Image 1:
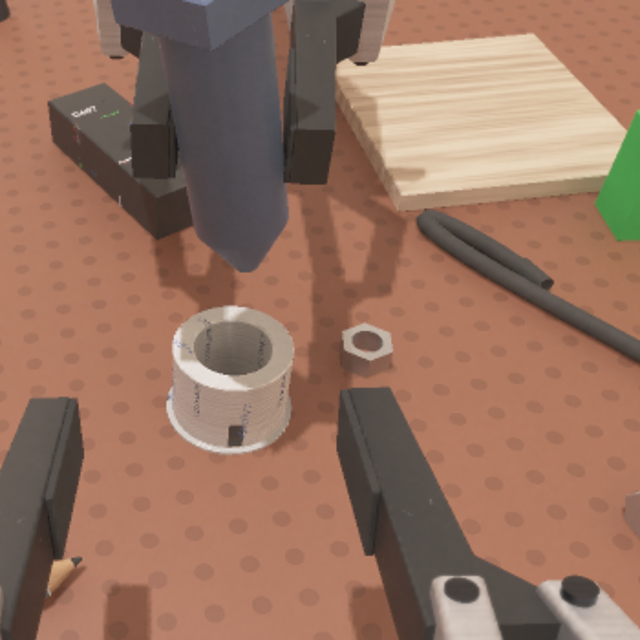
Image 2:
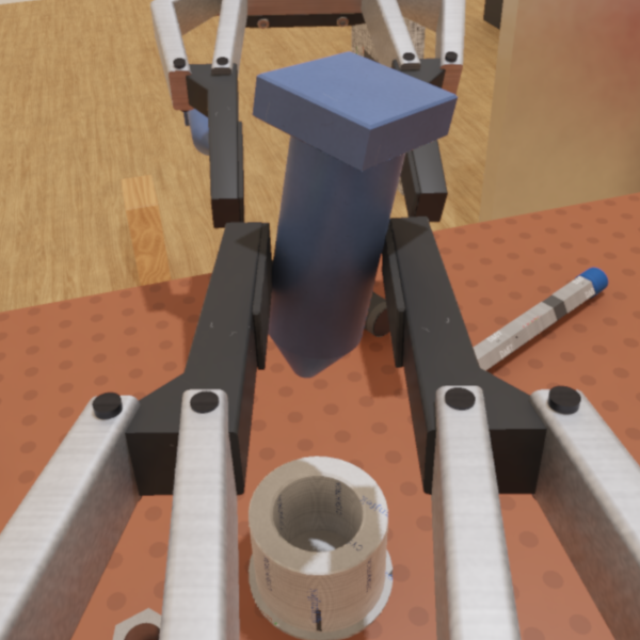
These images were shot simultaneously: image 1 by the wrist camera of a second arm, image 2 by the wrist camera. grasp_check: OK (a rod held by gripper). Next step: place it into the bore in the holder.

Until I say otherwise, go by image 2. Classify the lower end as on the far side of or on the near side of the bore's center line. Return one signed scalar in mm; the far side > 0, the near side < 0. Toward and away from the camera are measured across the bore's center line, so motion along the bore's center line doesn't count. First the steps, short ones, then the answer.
Image 2: lower end at (305, 369), bore at (317, 510)
Image 1: lower end at (247, 264), bore at (233, 345)
Let g be the gap along the axis, d the offset away from image 2's camera, and s the offset to the right in image 2
s ≈ -1.5 mm
In image 2 it looks 33.2 mm out along the axis: 0.6 g + 0.8 d = 33.2
In image 1 it looks 21.0 mm out along the axis: 0.73 g - 0.69 d - 0.04 s = 21.0
Solving: g = 39.7 mm, d = 11.7 mm
So: +11.7
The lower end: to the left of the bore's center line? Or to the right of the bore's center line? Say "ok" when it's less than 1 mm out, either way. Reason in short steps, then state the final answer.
Lower end at (305, 369), bore at (317, 510)
Gap along the axis ≈ 39.9 mm
Pushed straight in, it lands at (310, 475)
Its miss has a component of 5.5 px left
Scale that way ≈ 3.68 px/mm
Offset = 5.5 / 3.68 = 1.5 mm
So: Left
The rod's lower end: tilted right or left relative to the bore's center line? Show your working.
Lower end at (305, 369)
50 mm back along its center line: (338, 193)
If it were straight, that would be at (296, 193)
The difference has a component of 41.7 px right
At about 4.77 px/mm, that's 41.7 / 4.77 = 8.7 mm
Its upper end leans asin(8.7 / 50) = 10° that way, so its lower end points left
So: Left
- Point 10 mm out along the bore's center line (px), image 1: (234, 321)
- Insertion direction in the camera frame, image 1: [0.03, 0.64, 0.77]
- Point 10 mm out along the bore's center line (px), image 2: (316, 485)
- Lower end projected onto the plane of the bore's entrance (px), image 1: (238, 373)
